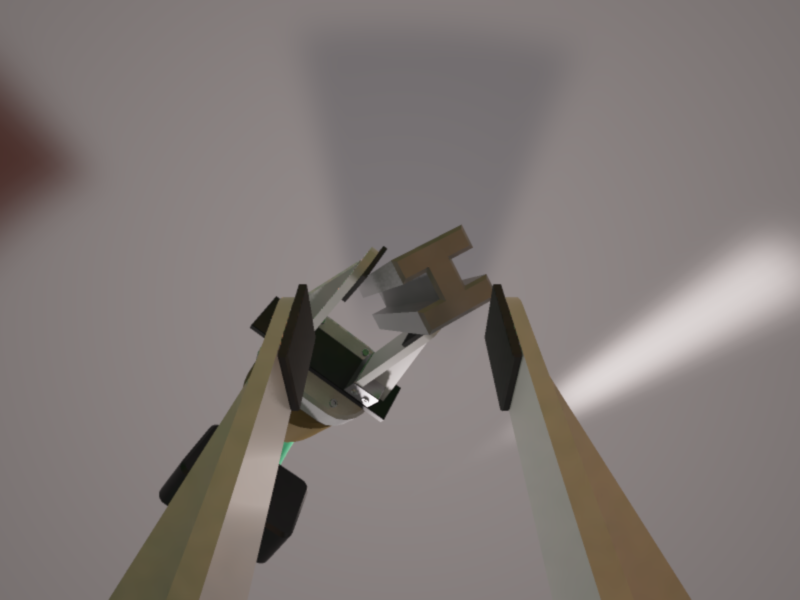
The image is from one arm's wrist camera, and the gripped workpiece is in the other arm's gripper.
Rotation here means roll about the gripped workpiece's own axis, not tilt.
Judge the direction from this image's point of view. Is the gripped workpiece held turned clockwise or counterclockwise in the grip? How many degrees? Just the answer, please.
25 deg clockwise

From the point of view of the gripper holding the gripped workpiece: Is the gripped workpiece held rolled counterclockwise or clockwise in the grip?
Counterclockwise

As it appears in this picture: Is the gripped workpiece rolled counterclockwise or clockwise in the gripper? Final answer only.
Clockwise
